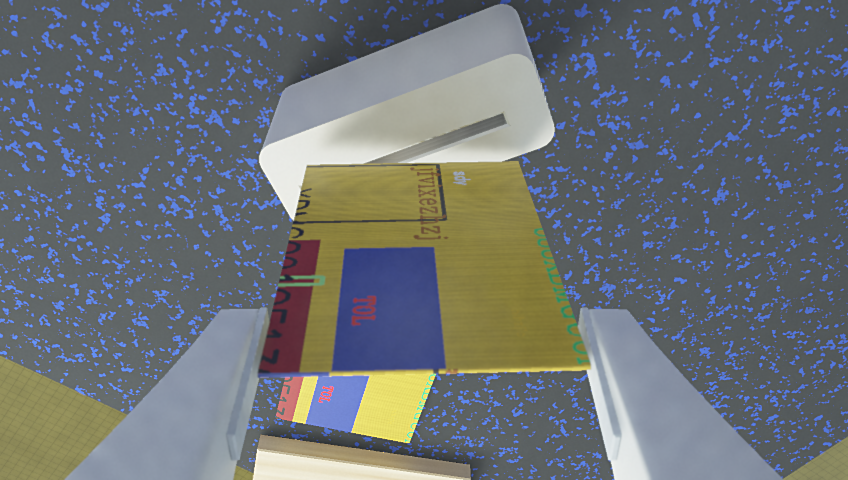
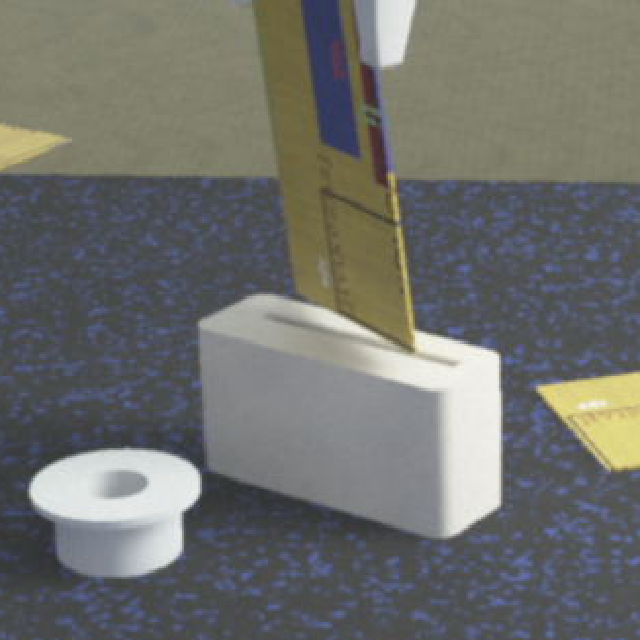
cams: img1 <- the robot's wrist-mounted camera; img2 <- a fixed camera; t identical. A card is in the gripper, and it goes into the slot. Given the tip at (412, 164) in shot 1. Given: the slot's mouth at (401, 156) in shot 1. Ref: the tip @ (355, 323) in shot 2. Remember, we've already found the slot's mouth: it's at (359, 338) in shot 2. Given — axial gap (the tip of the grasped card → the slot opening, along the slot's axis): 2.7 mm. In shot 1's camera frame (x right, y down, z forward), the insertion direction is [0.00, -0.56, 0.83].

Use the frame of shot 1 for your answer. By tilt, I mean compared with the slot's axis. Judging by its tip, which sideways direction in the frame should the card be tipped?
Right
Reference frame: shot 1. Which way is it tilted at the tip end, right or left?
left
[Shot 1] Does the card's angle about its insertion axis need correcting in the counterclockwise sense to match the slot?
Yes.
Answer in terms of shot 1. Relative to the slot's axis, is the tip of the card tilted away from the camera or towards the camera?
Away
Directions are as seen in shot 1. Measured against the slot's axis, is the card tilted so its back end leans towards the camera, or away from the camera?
Towards
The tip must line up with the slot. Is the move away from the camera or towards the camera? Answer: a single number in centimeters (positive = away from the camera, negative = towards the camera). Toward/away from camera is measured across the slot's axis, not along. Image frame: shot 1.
-0.1
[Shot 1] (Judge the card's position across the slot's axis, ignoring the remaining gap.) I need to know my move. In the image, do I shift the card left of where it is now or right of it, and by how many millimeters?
Left of it, 3 mm
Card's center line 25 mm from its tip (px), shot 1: (415, 206)
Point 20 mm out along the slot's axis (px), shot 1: (399, 196)
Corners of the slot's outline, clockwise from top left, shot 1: (301, 186), (503, 114), (507, 124), (306, 196)
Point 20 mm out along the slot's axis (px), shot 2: (356, 259)
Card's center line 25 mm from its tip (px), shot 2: (341, 226)
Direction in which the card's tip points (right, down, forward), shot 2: [0.10, 0.89, 0.45]
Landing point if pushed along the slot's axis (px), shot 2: (355, 334)
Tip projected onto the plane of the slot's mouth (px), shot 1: (412, 159)
